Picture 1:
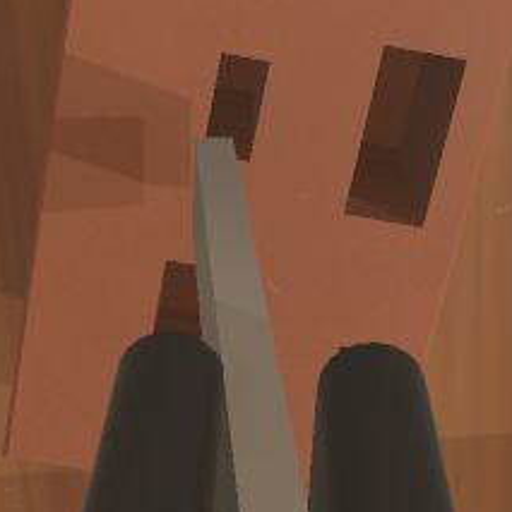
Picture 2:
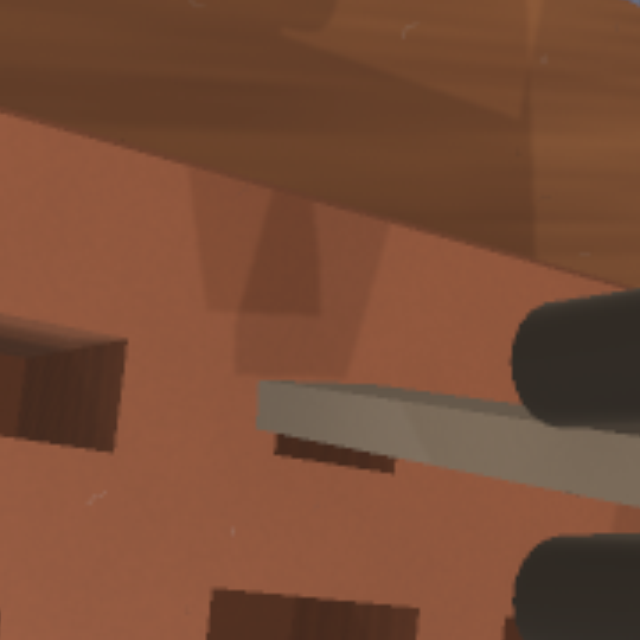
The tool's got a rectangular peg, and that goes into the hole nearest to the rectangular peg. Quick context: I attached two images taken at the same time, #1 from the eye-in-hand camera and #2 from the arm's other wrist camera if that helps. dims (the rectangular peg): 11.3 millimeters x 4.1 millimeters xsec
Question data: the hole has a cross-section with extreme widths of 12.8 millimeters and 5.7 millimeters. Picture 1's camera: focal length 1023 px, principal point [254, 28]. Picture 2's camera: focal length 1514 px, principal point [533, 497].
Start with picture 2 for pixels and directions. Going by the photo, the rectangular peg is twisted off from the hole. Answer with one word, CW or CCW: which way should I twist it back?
CW
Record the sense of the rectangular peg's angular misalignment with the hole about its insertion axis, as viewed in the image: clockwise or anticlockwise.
anticlockwise
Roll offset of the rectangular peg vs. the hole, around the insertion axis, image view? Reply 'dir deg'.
ccw 8
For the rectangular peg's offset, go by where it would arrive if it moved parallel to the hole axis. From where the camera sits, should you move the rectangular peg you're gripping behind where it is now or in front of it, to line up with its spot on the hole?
Behind
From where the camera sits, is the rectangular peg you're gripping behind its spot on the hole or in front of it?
In front
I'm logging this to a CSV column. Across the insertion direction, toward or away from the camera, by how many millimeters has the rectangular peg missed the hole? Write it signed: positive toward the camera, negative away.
6.2
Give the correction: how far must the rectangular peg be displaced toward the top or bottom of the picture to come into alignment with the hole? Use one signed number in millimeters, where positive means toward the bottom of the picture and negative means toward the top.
+2.7 mm
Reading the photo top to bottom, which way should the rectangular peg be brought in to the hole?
Toward the bottom
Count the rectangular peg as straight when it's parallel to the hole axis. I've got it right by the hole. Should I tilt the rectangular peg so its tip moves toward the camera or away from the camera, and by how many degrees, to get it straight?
Tip toward the camera, 2°
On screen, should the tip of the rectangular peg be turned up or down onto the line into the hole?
down
